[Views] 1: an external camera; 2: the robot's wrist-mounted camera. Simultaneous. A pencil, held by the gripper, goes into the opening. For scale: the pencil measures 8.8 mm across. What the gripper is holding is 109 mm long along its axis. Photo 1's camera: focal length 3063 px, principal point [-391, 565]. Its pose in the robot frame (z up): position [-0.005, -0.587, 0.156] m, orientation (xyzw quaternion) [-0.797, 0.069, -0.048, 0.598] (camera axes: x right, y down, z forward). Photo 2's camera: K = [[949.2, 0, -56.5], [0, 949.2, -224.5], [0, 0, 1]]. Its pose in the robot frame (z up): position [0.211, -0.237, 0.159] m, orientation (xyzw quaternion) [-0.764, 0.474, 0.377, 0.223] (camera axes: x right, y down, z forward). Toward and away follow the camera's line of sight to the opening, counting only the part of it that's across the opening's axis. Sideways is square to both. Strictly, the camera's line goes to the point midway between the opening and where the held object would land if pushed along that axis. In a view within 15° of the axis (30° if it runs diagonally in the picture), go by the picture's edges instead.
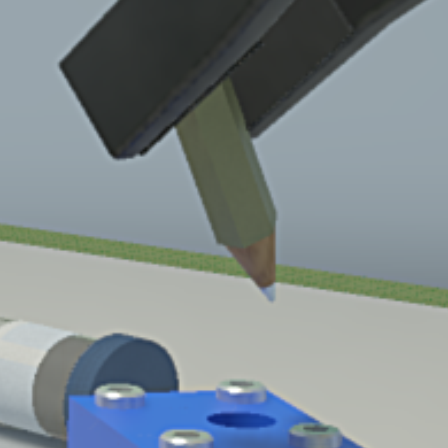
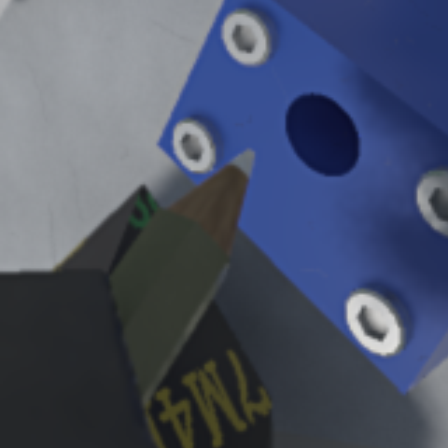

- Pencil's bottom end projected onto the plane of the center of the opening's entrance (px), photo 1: [265, 419]
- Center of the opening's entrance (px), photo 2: [321, 134]
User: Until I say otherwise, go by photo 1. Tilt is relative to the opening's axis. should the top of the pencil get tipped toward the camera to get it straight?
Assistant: no
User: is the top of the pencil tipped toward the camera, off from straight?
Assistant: yes
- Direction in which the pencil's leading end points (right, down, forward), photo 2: [0.66, -0.52, 0.54]
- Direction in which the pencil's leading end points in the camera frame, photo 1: [0.40, 0.74, 0.54]
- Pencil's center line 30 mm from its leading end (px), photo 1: [206, 116]
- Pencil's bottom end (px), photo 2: [251, 152]
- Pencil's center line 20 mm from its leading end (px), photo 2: [145, 311]
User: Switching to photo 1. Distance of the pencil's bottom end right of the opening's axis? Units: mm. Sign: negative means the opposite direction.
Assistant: 3.2
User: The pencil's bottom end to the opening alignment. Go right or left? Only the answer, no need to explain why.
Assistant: Left
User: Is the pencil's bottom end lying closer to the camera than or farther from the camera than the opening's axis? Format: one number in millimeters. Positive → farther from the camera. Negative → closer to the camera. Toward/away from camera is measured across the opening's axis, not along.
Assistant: 0.9
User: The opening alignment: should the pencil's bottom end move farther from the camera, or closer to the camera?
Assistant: Closer
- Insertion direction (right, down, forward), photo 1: [0.00, 0.96, 0.28]
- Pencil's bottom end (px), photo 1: [272, 299]
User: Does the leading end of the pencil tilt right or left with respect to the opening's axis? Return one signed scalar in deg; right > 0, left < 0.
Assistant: 19
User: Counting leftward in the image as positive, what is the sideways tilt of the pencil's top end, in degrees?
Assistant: 19°
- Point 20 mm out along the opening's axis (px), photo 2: [216, 183]
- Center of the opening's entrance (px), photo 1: [241, 420]
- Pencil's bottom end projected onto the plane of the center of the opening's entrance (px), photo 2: [336, 114]
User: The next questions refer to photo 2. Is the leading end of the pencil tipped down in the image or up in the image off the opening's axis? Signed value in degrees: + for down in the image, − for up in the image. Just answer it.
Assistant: -25
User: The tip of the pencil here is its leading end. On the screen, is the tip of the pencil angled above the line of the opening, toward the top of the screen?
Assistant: Yes
